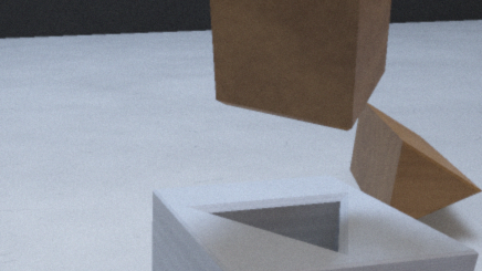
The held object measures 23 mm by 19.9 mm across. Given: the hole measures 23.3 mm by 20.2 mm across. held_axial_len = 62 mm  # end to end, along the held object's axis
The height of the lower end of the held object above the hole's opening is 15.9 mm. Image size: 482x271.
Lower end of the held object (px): [314, 103]

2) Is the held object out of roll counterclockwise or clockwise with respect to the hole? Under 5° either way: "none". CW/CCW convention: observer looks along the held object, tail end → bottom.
Clockwise

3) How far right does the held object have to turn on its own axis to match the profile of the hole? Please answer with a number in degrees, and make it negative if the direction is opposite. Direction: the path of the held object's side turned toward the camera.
+10
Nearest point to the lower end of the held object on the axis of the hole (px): [305, 99]
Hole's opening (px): [291, 215]

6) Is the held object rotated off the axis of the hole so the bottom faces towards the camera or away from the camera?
Away

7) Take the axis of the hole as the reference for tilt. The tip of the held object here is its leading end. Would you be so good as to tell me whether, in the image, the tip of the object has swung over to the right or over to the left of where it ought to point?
It has swung 6° over to the right.

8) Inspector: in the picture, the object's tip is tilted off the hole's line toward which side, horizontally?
Right
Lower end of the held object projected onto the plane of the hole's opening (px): [299, 220]

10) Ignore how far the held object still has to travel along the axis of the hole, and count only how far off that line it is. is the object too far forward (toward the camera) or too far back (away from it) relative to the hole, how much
too far forward, 2.3 mm

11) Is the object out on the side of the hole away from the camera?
No
